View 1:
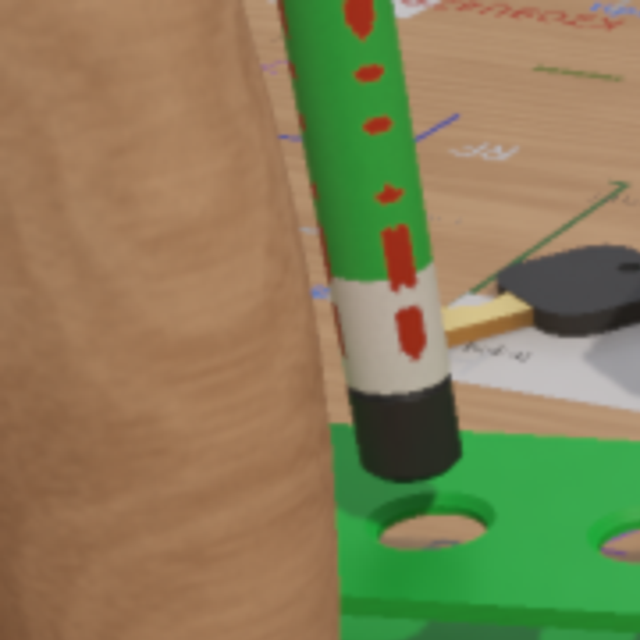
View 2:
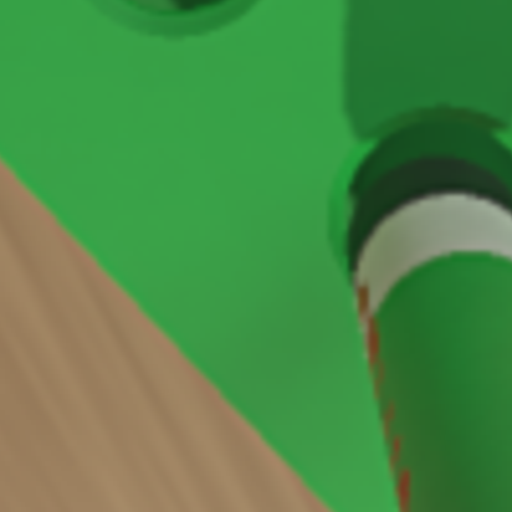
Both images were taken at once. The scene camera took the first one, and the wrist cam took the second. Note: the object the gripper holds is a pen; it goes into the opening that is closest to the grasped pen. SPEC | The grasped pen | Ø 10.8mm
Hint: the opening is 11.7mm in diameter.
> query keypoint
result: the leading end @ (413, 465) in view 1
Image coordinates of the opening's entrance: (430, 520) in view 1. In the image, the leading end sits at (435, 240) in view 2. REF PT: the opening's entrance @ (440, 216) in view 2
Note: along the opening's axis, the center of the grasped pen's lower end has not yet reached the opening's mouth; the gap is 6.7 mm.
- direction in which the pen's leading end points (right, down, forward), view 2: [0.00, -0.27, 0.96]
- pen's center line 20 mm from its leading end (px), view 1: (383, 287)
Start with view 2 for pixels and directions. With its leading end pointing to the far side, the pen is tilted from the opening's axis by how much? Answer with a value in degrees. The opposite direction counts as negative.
1
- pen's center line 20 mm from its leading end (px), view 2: (464, 333)
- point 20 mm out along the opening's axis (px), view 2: (470, 311)
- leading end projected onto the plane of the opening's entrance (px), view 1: (421, 521)
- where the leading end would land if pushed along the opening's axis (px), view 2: (426, 210)
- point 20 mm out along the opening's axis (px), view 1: (404, 348)
